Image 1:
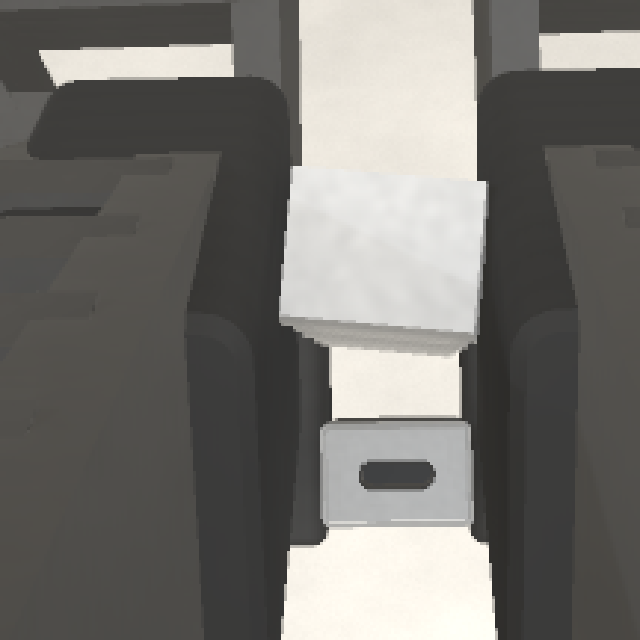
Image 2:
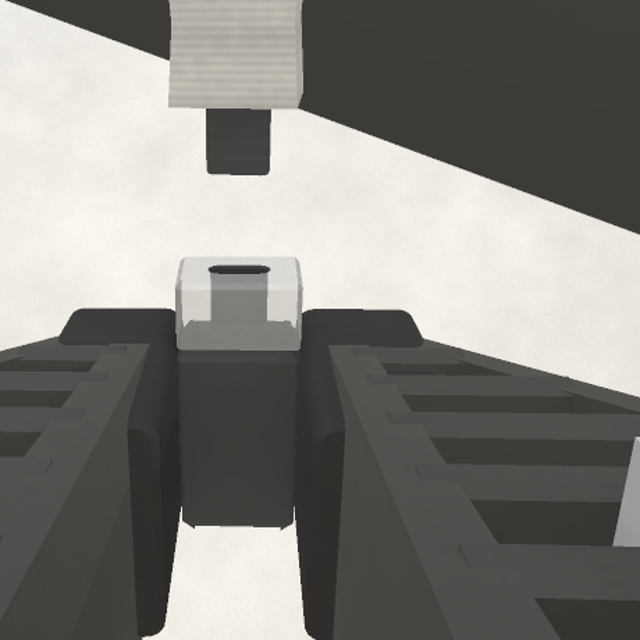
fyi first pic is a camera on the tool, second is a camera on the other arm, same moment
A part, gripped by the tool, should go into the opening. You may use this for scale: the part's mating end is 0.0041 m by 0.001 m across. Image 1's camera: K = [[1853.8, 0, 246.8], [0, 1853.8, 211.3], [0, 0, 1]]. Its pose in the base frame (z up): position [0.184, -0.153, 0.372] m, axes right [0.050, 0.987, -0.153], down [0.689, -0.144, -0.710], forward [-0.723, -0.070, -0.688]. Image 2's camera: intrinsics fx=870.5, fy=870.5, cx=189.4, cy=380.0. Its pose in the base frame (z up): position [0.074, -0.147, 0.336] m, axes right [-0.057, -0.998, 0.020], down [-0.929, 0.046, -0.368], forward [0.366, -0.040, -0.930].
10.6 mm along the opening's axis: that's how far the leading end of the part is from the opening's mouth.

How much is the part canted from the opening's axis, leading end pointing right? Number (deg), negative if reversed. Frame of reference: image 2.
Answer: 0
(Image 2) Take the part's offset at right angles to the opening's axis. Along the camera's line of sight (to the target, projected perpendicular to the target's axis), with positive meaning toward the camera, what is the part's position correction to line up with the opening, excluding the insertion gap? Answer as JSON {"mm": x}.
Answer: {"mm": -10.9}
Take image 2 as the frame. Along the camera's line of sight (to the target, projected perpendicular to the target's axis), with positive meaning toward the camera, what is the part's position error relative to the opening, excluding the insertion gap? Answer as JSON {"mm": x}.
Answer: {"mm": 10.9}
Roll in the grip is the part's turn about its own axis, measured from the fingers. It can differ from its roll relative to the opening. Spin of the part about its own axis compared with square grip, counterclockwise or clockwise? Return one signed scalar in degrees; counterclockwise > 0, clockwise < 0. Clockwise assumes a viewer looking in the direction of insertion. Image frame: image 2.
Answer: -6
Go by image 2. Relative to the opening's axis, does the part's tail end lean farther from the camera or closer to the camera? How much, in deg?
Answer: 0°
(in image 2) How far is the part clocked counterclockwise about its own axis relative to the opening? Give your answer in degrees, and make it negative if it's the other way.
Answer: -6
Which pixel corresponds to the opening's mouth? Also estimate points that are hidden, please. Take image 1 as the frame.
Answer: [396, 475]
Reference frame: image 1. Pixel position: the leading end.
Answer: [391, 303]
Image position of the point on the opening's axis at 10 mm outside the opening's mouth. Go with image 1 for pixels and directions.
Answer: [396, 483]
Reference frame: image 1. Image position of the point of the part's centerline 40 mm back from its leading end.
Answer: [384, 260]
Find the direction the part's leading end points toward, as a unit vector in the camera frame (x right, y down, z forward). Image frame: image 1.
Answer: [0.08, 0.09, 0.99]
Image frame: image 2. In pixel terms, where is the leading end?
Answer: [237, 173]
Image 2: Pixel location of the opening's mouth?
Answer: [239, 269]
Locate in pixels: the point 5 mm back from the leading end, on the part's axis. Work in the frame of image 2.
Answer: [238, 92]
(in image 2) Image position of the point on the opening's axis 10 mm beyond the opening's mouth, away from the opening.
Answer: [239, 144]
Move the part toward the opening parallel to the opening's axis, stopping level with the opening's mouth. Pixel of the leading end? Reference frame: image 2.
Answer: [237, 325]
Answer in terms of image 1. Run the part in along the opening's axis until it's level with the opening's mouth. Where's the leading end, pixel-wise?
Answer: [392, 310]
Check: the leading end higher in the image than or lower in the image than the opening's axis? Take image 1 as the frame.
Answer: higher
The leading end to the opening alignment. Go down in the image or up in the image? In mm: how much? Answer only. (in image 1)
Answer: down, 10.9 mm
